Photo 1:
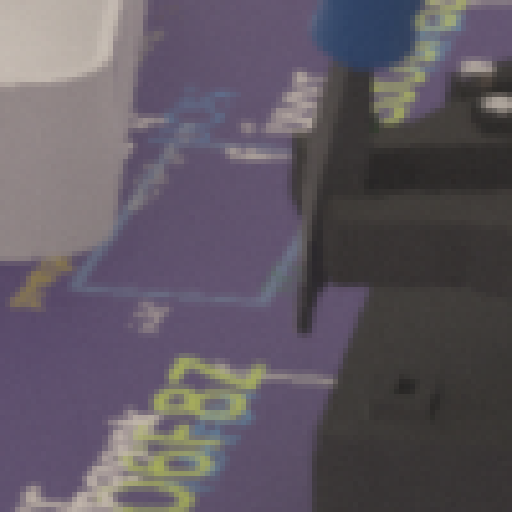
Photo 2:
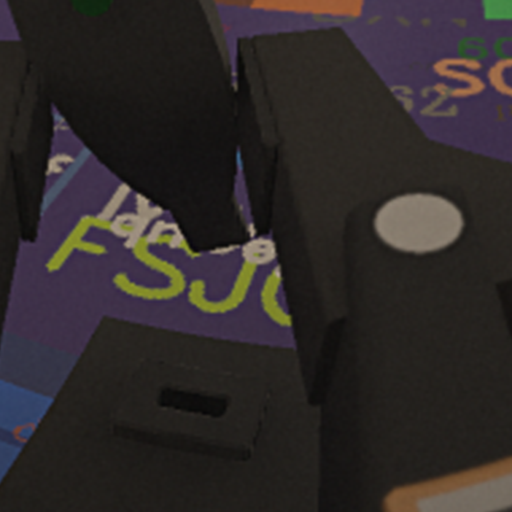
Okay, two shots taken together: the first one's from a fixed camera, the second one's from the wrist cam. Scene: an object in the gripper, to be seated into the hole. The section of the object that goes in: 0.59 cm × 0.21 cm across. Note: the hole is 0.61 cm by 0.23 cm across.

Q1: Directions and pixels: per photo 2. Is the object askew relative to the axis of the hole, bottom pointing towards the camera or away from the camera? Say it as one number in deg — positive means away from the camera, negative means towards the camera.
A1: 8
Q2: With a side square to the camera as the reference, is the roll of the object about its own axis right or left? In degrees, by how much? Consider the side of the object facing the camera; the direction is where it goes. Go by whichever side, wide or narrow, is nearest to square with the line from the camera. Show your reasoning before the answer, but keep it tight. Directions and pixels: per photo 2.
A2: Across its bottom, its midline runs from (190, 246) to (250, 235)
Square to the camera, that would run from (192, 253) to (248, 229)
So it's rolled about 18° left
=> 18° left
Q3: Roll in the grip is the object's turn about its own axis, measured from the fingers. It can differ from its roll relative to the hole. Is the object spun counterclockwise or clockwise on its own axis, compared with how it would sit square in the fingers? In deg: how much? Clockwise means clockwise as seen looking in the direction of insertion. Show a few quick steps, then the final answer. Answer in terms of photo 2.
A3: Across its bottom, its midline runs from (190, 246) to (250, 235)
Square in the fingers, that would run from (191, 248) to (250, 233)
So it's rolled about 4° clockwise
=> 4° clockwise
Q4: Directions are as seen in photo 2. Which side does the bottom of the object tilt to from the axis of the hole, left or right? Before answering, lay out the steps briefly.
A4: Bottom at (220, 241)
20 mm back along its center line: (158, 108)
If it were straight, that would be at (228, 83)
The difference has a component of 69.2 px left
At about 12.01 px/mm, that's 69.2 / 12.01 = 5.8 mm
Its upper end leans asin(5.8 / 20) = 17° that way, so its bottom points right
=> Right
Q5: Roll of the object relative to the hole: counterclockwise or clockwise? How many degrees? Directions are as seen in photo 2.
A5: 14° counterclockwise
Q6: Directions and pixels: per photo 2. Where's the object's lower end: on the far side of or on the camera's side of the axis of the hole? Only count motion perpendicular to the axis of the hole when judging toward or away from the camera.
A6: Far side
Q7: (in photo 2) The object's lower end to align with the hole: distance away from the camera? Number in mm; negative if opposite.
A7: -14.1
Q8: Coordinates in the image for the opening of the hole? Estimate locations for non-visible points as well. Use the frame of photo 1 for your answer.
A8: (405, 384)
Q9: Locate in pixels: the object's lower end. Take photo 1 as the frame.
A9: (301, 321)
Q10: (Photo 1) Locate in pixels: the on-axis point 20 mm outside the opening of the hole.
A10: (409, 251)
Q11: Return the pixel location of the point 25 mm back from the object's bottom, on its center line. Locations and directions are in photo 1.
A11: (332, 180)
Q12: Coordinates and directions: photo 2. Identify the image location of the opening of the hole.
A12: (192, 400)
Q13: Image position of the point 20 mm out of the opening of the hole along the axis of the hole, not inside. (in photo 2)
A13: (200, 271)
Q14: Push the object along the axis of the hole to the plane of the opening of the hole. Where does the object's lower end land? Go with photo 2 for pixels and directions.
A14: (216, 297)
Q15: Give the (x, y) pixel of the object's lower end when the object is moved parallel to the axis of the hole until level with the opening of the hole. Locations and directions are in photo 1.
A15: (300, 381)
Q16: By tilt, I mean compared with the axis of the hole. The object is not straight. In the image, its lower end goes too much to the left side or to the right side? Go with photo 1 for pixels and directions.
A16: left
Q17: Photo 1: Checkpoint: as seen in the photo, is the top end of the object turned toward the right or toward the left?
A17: right
